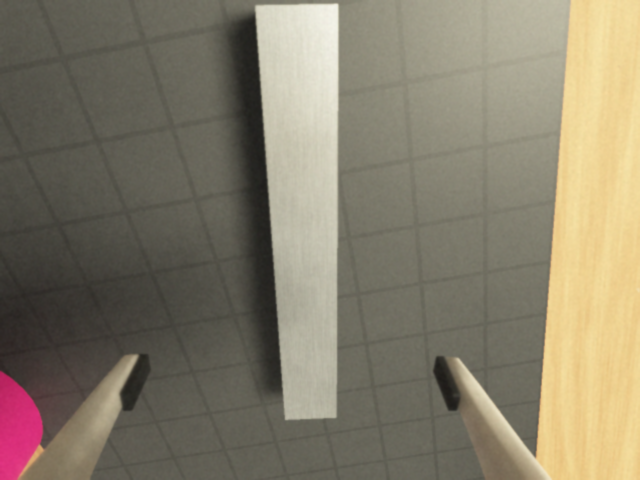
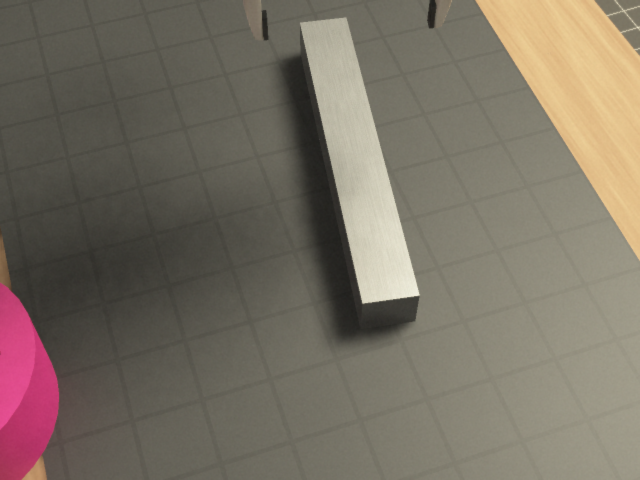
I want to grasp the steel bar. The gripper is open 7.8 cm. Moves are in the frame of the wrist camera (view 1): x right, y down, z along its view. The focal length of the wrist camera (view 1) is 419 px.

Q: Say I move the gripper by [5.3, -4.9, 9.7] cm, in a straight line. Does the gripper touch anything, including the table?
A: Yes.
